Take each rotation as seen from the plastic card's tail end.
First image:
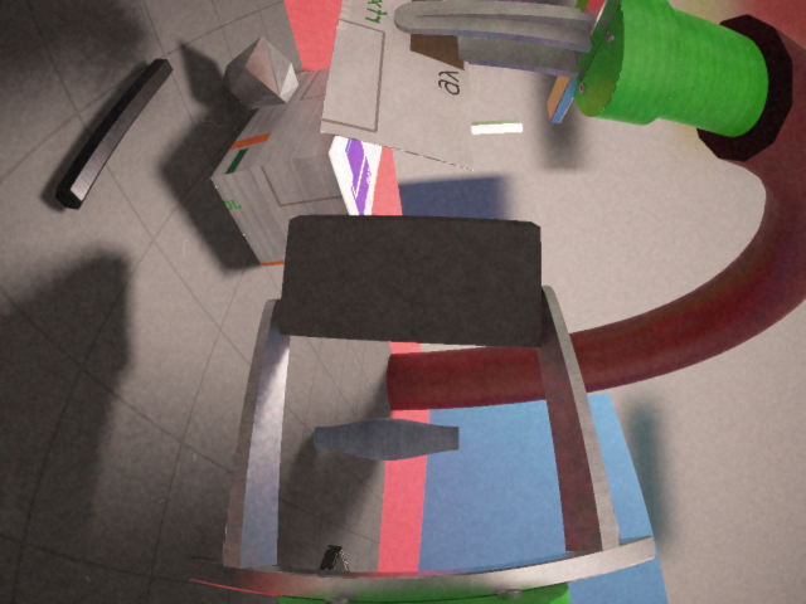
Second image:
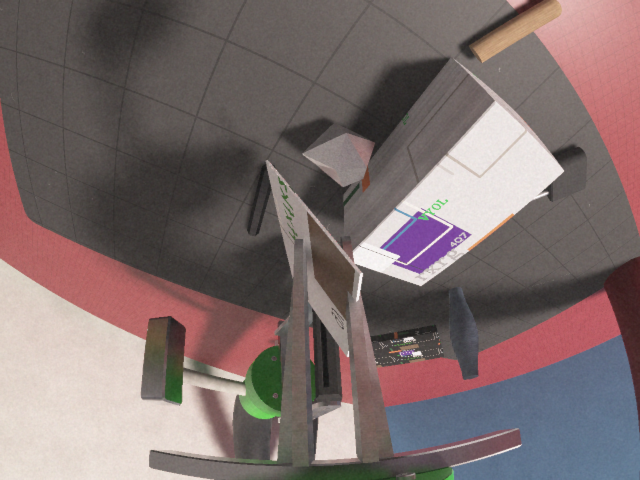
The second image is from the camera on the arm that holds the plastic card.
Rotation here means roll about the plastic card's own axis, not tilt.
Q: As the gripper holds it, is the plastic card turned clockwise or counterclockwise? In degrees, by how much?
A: Counterclockwise, 29.8 degrees
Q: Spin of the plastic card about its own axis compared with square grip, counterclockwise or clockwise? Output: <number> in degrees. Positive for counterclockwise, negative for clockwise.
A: 29.8
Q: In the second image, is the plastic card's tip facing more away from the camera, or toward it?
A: Away
